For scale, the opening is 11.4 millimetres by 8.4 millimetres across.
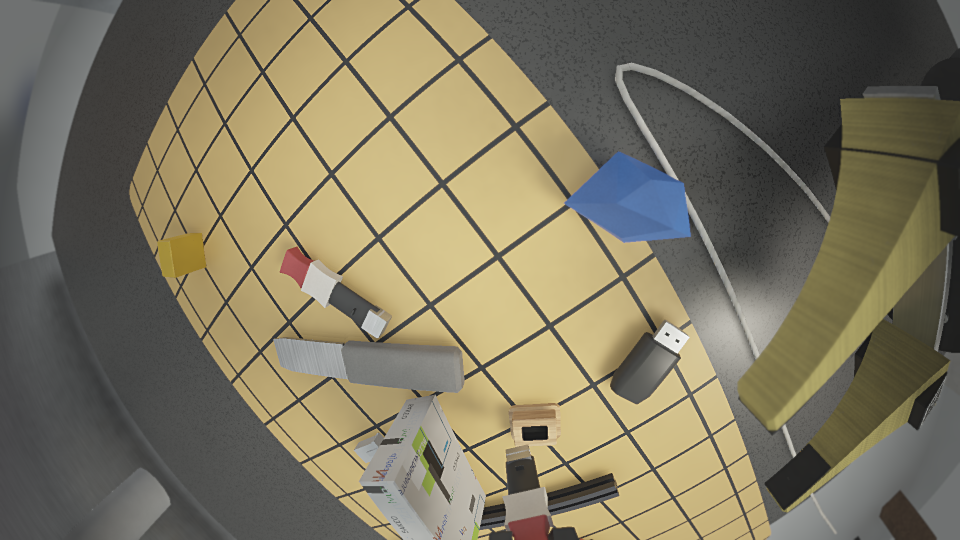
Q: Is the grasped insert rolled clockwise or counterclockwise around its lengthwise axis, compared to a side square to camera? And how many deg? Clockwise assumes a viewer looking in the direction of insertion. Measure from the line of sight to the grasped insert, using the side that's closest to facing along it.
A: Counterclockwise, 6°
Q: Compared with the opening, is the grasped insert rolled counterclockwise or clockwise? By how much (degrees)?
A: Counterclockwise, 8°
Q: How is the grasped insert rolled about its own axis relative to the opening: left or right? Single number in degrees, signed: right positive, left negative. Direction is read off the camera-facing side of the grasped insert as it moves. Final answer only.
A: -8
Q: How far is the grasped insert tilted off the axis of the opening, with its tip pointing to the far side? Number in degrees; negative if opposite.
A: 6
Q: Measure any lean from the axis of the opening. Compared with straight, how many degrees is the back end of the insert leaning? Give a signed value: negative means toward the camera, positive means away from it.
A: -6°
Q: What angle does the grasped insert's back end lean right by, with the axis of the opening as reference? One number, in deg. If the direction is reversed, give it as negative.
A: 8
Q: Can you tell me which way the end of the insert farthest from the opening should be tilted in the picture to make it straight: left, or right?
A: Left
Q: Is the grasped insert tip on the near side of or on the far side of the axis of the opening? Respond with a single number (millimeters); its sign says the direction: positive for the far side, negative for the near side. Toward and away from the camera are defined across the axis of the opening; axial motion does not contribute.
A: 1.6
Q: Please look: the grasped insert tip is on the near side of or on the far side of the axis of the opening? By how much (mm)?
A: Far side, 1.6 mm
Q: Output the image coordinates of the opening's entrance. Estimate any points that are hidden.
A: (534, 433)
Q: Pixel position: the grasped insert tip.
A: (518, 452)
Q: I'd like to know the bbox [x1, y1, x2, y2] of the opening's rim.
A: [521, 425, 547, 440]
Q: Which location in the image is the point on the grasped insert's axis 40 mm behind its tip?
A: (528, 519)
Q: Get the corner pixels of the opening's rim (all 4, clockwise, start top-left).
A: (521, 427), (547, 425), (547, 439), (523, 440)
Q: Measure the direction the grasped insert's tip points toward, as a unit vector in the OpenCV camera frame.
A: [0.01, -0.14, 0.99]
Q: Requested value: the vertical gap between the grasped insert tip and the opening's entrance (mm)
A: 11.6 mm
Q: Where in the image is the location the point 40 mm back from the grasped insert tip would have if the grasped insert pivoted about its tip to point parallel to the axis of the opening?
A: (510, 526)
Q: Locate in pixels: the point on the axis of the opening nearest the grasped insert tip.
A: (534, 450)
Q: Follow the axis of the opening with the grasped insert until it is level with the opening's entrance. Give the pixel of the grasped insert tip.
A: (520, 435)
